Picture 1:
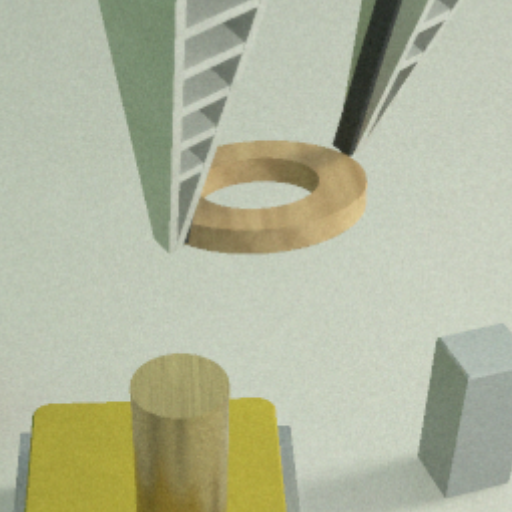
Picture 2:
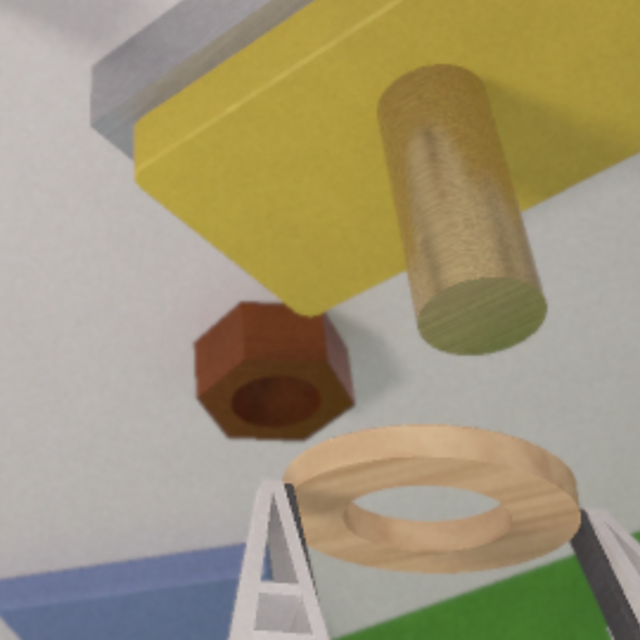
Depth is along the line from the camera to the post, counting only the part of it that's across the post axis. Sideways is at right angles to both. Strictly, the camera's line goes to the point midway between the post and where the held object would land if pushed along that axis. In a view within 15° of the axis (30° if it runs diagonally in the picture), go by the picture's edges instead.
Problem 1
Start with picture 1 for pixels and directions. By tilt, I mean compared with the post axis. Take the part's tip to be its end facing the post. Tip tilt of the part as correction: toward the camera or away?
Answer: As correction, the tip should be tilted 9° away from the camera.
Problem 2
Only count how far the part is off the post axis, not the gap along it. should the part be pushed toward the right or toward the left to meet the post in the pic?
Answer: toward the left
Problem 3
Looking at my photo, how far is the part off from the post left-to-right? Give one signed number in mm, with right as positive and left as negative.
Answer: +15.2 mm
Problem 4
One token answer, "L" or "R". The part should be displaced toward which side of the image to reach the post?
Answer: L
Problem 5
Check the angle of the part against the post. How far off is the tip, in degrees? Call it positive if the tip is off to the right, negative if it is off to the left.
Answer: +2°
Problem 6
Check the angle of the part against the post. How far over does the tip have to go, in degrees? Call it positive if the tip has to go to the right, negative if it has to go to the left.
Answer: -2°
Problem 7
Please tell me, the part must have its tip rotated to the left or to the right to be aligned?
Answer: To the left.
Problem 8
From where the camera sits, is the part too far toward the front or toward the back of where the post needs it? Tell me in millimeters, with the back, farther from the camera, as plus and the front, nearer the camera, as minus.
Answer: +8.3 mm
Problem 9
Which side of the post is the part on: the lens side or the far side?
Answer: the far side
